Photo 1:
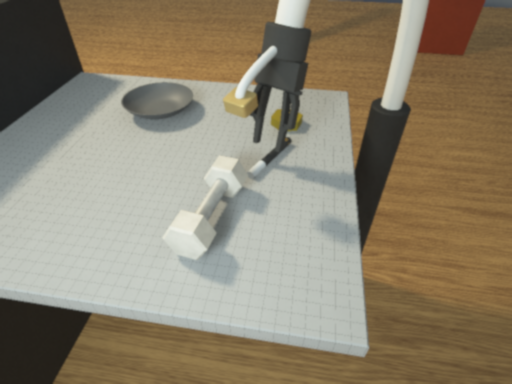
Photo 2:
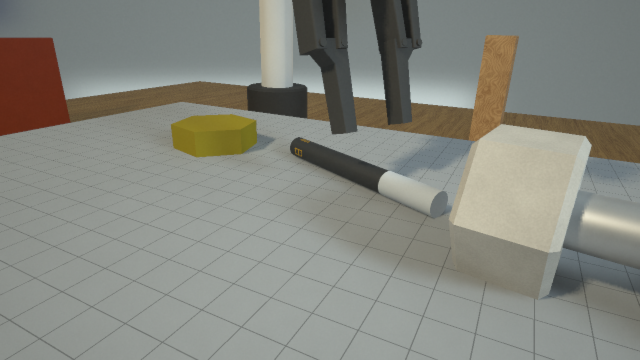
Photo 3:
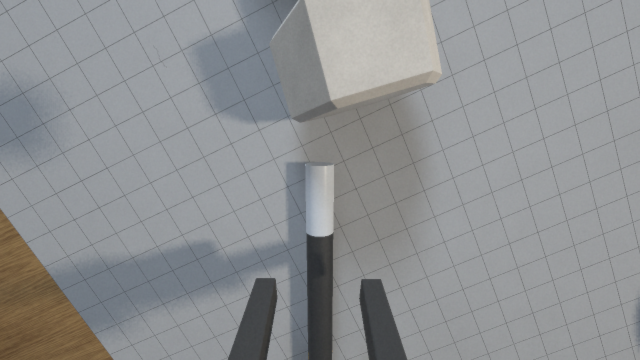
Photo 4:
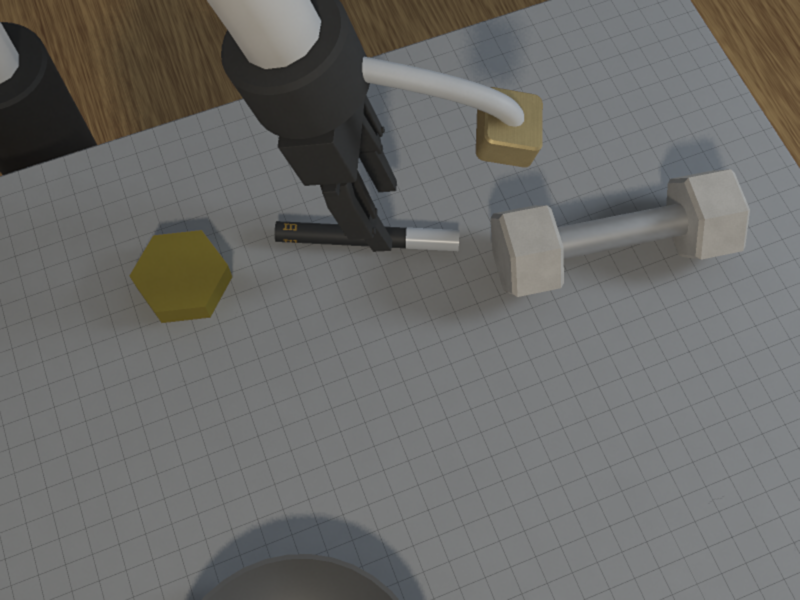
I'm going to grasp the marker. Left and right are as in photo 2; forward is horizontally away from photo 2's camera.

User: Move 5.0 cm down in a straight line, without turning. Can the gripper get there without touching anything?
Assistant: No
